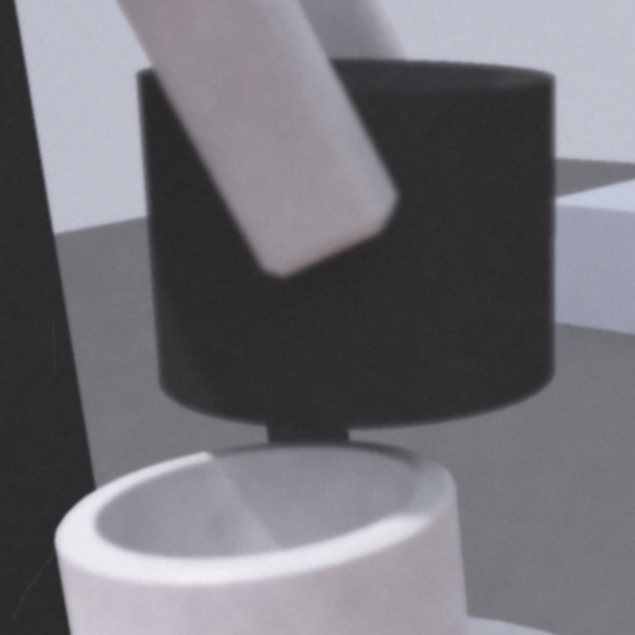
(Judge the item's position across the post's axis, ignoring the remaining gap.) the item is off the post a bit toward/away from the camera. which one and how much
away, 20.9 mm

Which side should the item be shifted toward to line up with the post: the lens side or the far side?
the lens side

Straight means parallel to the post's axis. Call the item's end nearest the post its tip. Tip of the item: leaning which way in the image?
Left

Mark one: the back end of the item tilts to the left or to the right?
right

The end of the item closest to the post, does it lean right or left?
It leans left.

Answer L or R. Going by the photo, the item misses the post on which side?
R
